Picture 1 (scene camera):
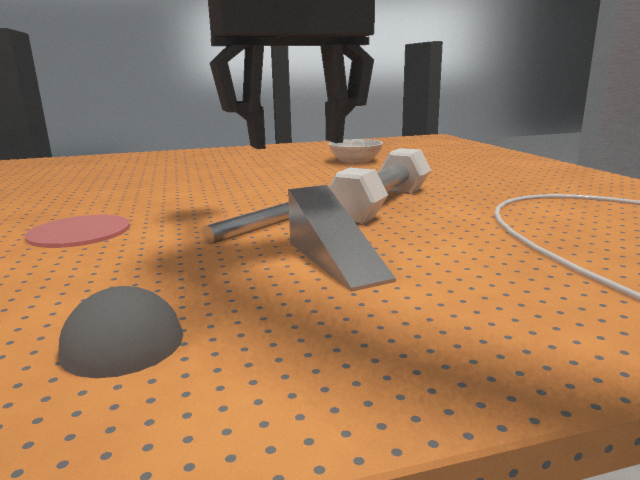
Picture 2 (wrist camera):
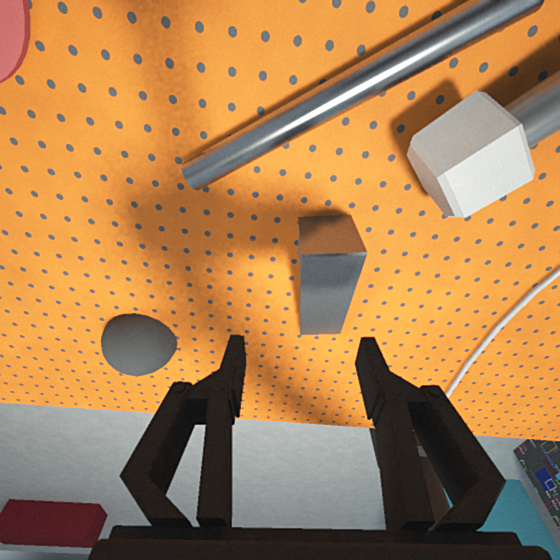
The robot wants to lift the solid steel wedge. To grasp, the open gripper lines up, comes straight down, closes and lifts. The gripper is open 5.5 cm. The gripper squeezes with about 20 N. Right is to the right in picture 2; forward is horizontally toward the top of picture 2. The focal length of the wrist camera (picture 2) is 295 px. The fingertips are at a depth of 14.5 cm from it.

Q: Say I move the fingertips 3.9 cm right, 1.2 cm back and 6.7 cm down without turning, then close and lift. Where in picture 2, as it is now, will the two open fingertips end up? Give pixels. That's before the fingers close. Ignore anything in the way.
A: (312, 285) and (391, 286)

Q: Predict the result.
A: A finger hits the solid steel wedge on the way in.

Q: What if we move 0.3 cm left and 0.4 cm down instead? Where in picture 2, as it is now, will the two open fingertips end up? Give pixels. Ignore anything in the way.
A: (239, 342) and (348, 343)

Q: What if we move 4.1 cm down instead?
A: (252, 295) and (343, 296)

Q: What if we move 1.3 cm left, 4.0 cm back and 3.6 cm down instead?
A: (236, 346) and (318, 347)

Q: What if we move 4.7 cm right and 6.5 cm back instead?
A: (327, 419) and (416, 420)

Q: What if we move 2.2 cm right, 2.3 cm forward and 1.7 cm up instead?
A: (292, 345) and (430, 347)

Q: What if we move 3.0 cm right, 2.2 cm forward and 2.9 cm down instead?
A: (304, 278) and (409, 279)

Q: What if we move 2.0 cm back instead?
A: (248, 373) and (352, 375)

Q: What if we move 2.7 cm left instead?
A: (191, 348) and (302, 349)
